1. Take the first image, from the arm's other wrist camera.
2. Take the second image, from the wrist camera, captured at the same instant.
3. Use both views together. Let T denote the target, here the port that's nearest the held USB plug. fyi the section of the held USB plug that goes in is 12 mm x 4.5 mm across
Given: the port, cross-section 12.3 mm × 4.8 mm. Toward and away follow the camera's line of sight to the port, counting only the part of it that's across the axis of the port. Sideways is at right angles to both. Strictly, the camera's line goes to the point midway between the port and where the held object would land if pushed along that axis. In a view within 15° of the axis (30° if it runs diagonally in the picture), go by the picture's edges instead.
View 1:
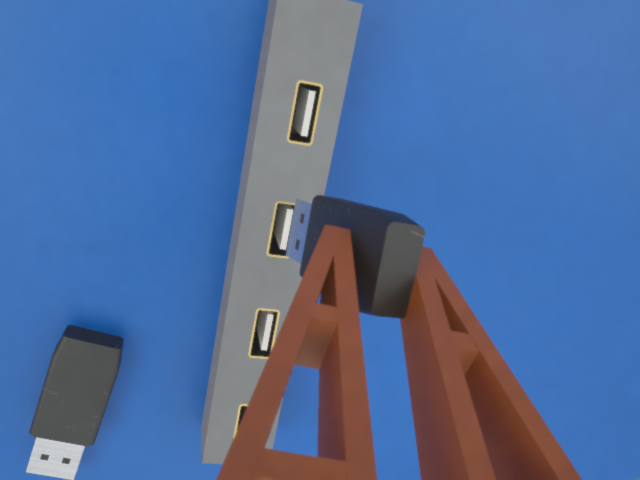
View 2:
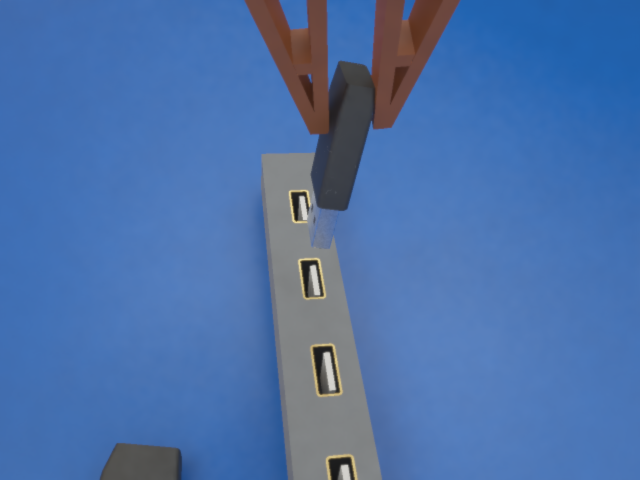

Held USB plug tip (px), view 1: (300, 228)
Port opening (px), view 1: (283, 230)
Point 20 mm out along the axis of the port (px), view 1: (297, 262)
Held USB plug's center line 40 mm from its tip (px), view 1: (395, 269)
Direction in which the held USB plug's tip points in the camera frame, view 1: [-0.37, -0.17, 0.91]
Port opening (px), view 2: (311, 278)
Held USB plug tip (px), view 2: (317, 234)
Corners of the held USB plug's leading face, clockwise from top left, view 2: (306, 219), (323, 221), (329, 249), (311, 248)
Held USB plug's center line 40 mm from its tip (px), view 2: (355, 77)
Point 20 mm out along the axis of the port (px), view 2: (317, 222)
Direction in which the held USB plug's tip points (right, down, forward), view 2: [-0.20, 0.80, 0.56]
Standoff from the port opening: 11.5 mm
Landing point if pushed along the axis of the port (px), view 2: (314, 264)
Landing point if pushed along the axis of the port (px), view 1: (291, 212)
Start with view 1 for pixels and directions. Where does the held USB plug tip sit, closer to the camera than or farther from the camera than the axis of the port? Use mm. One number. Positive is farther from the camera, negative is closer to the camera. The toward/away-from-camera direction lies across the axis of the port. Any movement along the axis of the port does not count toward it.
-2.9
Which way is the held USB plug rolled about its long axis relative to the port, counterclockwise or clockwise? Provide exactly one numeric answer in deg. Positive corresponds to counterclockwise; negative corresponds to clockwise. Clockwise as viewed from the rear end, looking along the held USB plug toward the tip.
-3
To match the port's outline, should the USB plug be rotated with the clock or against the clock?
against
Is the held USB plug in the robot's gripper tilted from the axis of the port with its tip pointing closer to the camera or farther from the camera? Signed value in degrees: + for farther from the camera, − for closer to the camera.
4
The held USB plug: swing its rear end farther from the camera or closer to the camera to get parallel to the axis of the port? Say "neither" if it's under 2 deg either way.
Farther
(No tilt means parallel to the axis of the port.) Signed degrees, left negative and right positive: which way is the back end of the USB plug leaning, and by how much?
+13°
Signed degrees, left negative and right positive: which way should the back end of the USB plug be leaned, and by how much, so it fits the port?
-13°
